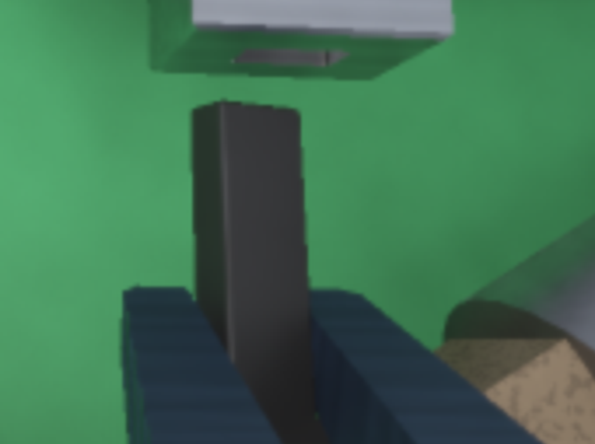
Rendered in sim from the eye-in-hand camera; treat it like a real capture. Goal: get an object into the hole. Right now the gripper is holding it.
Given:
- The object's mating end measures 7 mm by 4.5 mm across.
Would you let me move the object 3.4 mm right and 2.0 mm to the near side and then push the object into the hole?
No. Roll the object 19° counterclockwise, as seen from its tail end. Then make that move, and slide it straight in.
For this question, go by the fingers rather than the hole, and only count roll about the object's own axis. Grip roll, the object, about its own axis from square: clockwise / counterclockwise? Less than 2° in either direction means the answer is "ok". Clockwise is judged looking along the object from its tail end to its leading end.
clockwise
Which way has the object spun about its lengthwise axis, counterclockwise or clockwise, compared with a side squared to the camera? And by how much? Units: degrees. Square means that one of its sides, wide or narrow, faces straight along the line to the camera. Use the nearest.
clockwise, 34°
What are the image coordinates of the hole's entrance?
(289, 57)
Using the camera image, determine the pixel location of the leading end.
(244, 108)
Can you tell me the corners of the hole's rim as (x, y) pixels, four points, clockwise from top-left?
(230, 62), (248, 47), (352, 51), (329, 66)
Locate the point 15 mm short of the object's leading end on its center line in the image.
(252, 315)
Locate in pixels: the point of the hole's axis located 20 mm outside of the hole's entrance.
(304, 340)
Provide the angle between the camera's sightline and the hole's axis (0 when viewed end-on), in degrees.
78°
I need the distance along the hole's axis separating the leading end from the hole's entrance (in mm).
3.4 mm
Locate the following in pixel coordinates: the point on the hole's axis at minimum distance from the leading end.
(292, 102)
